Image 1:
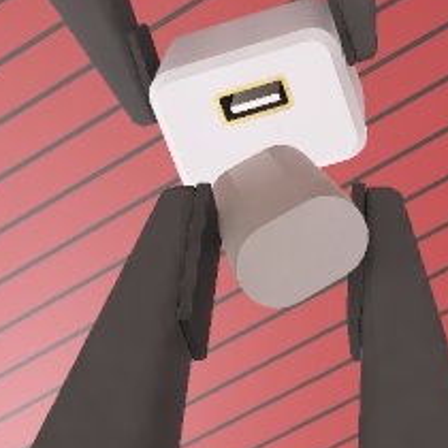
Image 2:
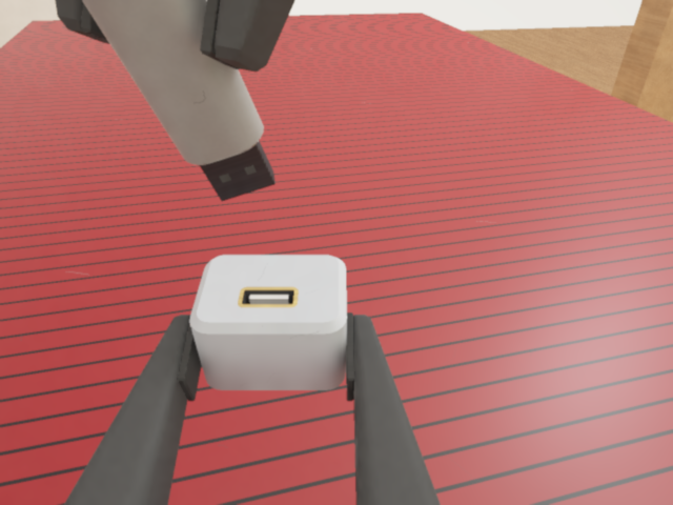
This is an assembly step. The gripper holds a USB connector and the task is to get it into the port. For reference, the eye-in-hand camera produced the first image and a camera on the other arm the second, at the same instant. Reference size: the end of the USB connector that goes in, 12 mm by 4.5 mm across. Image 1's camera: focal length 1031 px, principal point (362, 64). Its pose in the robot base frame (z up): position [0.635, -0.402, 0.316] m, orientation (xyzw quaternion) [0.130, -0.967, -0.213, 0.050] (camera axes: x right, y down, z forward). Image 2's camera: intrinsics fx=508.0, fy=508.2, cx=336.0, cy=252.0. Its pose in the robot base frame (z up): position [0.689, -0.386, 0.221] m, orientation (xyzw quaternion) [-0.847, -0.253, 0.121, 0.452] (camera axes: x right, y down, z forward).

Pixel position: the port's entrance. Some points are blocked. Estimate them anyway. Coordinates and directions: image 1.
(253, 100)

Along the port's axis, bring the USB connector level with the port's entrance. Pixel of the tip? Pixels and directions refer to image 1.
(264, 104)

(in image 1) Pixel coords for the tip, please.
(253, 174)

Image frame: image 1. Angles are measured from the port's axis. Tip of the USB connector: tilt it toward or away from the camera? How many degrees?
Toward, 17°

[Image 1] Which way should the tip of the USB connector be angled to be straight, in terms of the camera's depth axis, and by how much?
Toward the camera, 17°

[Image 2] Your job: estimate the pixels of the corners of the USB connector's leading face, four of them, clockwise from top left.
(221, 188), (274, 171), (276, 185), (221, 202)

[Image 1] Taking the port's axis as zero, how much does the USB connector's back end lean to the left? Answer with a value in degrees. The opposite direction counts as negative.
-7

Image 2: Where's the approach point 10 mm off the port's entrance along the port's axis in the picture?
(264, 267)

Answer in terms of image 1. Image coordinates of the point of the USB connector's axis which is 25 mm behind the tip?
(272, 204)

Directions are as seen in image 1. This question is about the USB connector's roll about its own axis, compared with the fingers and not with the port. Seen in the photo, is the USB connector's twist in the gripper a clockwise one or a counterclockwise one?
It's a counterclockwise twist.

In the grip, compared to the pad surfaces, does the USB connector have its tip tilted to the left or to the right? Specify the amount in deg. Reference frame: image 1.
Left, 15°

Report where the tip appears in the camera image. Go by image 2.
(248, 186)

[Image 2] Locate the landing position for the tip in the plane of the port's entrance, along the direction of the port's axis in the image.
(262, 293)

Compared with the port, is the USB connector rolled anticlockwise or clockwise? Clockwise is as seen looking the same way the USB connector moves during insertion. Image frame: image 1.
Anticlockwise

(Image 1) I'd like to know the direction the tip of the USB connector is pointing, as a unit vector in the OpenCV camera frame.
[-0.21, -0.06, 0.98]

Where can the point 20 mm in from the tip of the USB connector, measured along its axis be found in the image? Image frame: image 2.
(205, 108)

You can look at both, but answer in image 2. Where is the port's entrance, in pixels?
(268, 297)

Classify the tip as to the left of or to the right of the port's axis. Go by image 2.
Left

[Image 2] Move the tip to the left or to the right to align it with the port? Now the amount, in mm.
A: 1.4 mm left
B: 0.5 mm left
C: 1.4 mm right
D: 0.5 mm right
C
